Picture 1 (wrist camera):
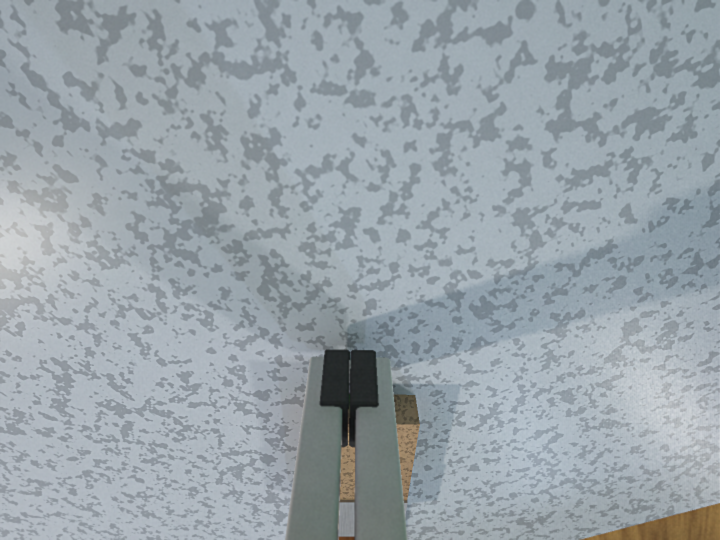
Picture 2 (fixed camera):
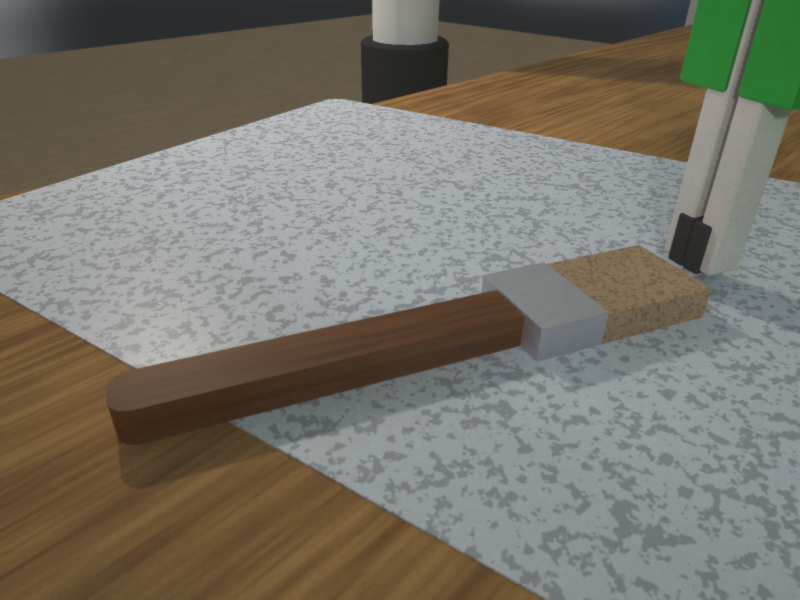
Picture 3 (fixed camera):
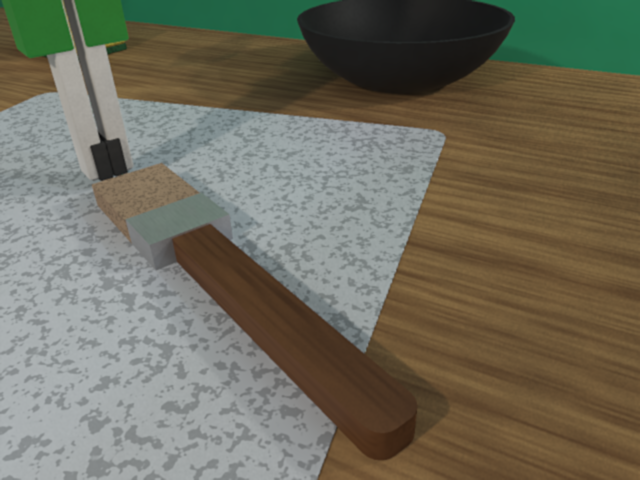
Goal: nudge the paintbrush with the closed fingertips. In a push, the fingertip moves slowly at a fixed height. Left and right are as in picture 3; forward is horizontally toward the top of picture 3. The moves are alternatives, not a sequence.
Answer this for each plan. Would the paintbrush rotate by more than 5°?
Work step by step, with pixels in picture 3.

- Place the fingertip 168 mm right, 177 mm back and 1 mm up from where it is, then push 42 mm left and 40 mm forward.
Center of mass: [205, 253]
Path: [534, 461] to [362, 351]
Looking along the push, its line passes 1 mm left of the center of mass.
That leaves almost no lever to turn it.
Answer: No

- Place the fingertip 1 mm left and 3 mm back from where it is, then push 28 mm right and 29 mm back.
Center of mass: [205, 253]
Path: [104, 174] to [142, 200]
Looking along the push, its line passes 3 mm left of the center of mass.
That leaves almost no lever to turn it.
Answer: No

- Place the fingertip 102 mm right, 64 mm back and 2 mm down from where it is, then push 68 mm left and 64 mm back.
Center of mass: [205, 253]
Path: [296, 234] to [88, 342]
Looking along the push, its line passes 16 mm left of the center of mass.
Pushing on the left turns it clockwise.
Answer: Yes
